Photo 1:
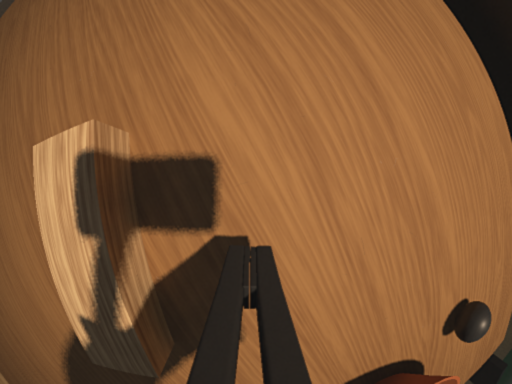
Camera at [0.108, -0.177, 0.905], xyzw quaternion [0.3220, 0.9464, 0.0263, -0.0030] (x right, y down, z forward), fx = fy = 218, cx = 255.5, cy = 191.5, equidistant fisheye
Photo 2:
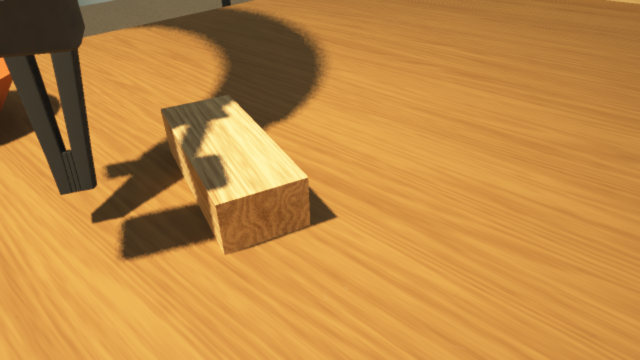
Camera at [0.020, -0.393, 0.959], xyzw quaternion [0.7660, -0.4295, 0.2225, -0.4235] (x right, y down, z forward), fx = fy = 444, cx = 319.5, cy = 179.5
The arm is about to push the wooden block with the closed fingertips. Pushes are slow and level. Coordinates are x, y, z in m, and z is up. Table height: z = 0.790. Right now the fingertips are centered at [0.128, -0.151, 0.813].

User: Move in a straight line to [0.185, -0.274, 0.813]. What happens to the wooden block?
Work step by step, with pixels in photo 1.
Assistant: The push goes from [250, 257] to [52, 134].
In photo 1, it goes mostly left.
The center of mass is at [95, 260]. Projected to the push's height, it's at [89, 263].
The push's line passes above the center of mass.
Pushing left, above the center of mass, turns it counterclockwise.
Answer: It slides, and turns counterclockwise by about 30° (seen from above).

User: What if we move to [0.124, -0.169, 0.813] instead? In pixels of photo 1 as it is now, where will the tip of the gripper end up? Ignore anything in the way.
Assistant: [230, 219]
